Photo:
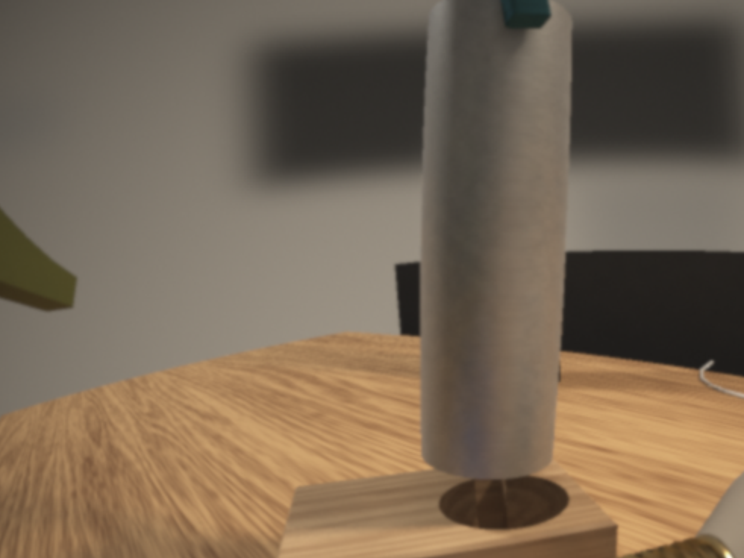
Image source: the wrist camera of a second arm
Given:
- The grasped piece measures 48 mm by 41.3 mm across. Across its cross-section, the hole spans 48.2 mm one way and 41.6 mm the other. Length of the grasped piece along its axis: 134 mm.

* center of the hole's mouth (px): [503, 499]
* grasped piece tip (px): [487, 452]
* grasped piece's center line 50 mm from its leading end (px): [491, 291]
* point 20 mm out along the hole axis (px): [500, 439]
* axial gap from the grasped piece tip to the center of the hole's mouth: 14 mm
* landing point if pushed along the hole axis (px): [489, 494]
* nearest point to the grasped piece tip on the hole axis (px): [501, 456]
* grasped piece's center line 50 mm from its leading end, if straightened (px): [477, 291]
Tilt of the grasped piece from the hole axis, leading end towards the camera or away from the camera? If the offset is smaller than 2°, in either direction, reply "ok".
ok
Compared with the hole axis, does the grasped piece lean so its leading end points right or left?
left
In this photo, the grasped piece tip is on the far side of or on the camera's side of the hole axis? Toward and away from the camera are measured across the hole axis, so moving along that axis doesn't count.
far side
